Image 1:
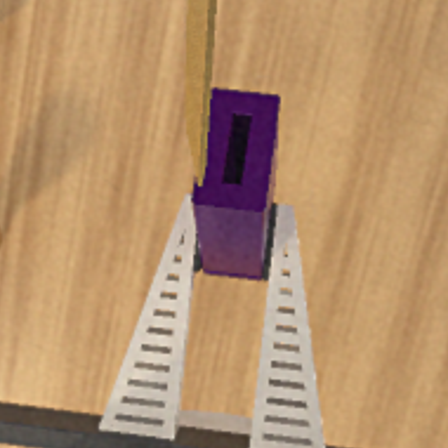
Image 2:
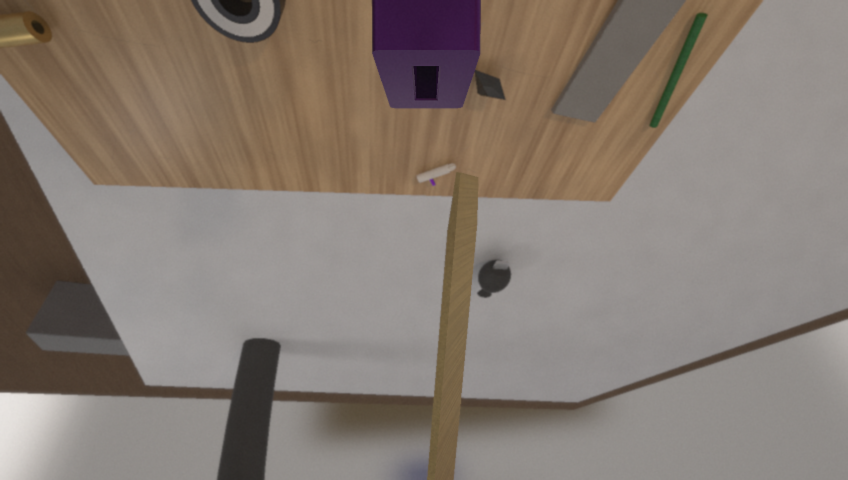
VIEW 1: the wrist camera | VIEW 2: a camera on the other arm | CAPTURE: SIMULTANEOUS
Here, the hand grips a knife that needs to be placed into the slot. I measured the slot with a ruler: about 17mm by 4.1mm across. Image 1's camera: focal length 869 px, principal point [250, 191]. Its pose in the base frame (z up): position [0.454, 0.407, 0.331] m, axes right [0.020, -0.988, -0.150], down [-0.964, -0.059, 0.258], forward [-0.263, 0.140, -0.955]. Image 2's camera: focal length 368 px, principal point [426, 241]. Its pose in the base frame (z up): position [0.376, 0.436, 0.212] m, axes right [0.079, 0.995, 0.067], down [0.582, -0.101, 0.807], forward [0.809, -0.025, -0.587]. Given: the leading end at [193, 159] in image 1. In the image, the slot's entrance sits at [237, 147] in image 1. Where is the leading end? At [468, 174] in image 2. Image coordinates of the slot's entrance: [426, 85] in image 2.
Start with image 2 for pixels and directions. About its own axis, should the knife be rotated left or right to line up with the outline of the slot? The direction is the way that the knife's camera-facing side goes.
Right
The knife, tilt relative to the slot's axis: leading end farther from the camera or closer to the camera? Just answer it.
Closer
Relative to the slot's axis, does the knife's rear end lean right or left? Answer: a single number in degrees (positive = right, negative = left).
-4
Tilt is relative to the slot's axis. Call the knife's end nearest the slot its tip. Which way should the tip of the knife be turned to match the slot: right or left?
Left
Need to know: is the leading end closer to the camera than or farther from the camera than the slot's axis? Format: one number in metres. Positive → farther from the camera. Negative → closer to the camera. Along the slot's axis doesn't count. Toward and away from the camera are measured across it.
-0.0120
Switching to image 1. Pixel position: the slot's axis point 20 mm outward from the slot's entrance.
[235, 100]
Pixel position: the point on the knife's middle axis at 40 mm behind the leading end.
[199, 27]
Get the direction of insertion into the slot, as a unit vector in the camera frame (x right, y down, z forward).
[0.00, 0.41, 0.91]
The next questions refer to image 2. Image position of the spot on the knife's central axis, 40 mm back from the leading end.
[447, 416]
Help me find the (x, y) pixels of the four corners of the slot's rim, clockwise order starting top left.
[413, 66], [439, 66], [436, 99], [416, 99]
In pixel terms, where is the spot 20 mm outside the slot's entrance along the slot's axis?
[426, 195]
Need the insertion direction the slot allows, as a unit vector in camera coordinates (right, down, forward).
[0.00, -1.00, -0.07]
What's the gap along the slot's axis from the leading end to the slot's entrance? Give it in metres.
0.0175 m
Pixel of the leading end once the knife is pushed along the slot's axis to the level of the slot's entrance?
[469, 56]
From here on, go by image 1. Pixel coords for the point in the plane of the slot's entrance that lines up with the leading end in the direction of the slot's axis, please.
[198, 196]
